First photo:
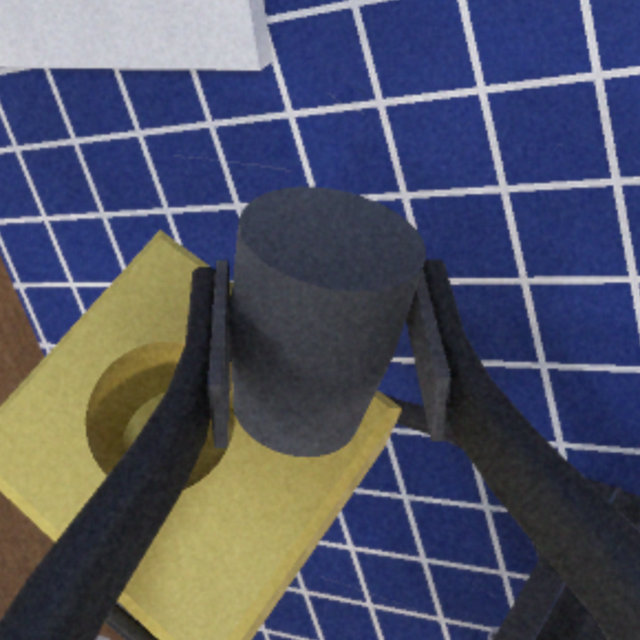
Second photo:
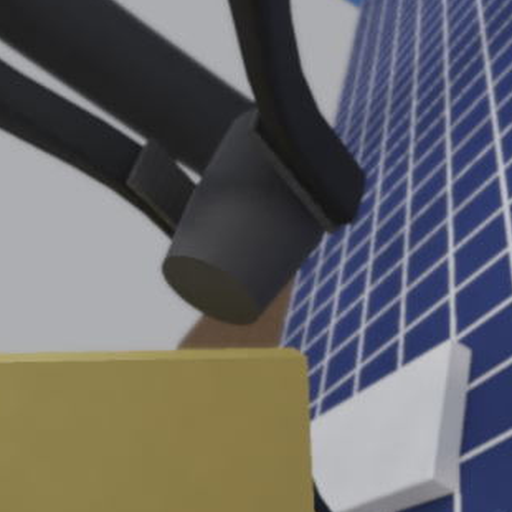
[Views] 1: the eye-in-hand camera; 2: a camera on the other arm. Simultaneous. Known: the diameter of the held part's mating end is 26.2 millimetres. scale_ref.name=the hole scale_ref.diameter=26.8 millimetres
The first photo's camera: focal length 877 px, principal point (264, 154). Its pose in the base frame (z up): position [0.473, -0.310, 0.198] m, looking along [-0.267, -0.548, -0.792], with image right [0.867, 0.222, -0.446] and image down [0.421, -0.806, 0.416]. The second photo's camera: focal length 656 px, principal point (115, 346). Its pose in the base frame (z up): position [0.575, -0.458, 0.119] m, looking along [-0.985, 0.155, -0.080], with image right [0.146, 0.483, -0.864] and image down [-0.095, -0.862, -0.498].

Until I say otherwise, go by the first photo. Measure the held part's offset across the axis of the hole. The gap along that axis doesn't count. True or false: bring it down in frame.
False
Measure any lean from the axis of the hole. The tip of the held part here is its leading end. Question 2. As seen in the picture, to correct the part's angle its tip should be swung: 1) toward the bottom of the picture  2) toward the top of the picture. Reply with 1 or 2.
2
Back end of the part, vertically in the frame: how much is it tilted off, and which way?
33°, up
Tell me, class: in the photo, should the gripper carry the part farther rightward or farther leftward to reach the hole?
It should carry it farther leftward.
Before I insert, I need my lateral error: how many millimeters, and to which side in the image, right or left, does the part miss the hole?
24 mm, right
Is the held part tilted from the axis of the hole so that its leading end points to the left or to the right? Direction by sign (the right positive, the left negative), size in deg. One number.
-10
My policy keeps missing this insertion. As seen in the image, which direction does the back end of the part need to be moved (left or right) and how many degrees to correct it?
Left, 10 degrees
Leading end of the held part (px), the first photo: (296, 408)
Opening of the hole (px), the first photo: (160, 415)
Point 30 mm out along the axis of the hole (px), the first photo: (132, 369)
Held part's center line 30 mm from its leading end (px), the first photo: (327, 257)
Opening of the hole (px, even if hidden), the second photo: (135, 363)
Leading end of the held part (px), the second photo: (209, 292)
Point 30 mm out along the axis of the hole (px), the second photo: (132, 228)
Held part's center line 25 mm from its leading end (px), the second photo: (269, 194)
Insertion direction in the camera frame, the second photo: [0.02, 1.00, -0.09]
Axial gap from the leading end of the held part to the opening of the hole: 12 mm
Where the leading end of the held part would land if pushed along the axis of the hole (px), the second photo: (211, 354)
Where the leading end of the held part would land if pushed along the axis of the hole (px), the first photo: (296, 424)
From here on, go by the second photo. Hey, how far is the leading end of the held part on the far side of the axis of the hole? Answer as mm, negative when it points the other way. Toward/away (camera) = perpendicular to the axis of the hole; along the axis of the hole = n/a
-19
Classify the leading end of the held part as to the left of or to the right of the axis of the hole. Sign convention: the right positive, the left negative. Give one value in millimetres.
+15
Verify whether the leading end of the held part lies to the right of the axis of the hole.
Yes
